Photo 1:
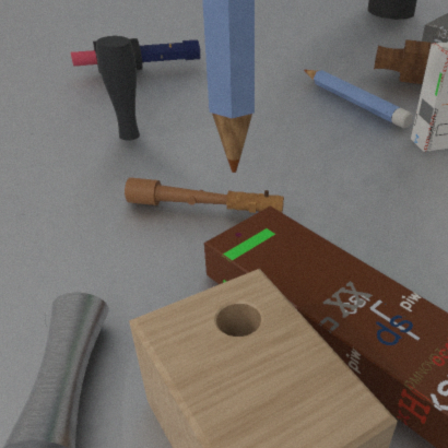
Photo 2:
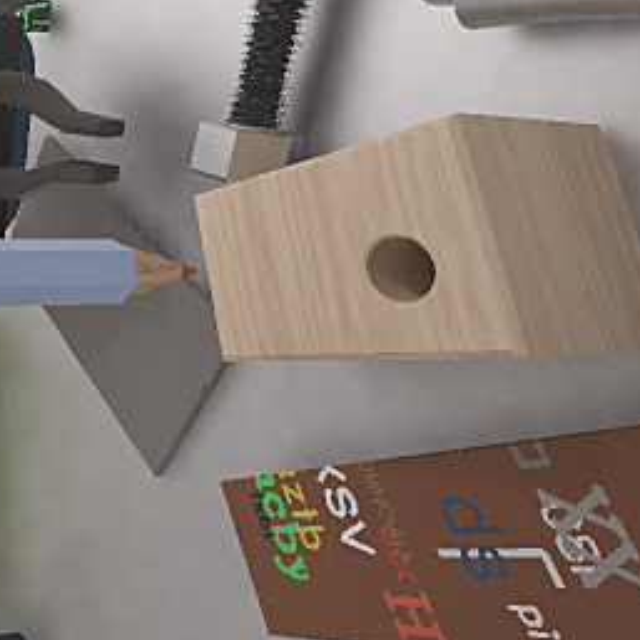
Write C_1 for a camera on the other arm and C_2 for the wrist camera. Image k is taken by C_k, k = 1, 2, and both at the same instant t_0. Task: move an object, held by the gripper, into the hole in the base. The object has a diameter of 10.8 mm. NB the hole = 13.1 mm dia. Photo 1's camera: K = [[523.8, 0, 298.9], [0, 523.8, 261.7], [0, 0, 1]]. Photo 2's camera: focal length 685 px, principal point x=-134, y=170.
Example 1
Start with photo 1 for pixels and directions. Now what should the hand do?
It's lined up and straight, so guide it straight in.
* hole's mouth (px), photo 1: x=238, y=318
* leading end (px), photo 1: x=234, y=171
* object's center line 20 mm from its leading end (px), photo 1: x=231, y=87
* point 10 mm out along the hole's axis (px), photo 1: x=238, y=294
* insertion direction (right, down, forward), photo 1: [-0.06, 0.75, 0.66]
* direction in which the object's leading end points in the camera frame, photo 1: [-0.06, 0.75, 0.66]
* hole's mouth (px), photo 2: x=397, y=269
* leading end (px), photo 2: x=194, y=270
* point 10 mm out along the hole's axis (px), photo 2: x=359, y=269
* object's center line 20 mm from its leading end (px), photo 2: x=96, y=271
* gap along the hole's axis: 49 mm
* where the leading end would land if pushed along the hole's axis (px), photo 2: x=399, y=269
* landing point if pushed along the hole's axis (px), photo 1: x=238, y=317
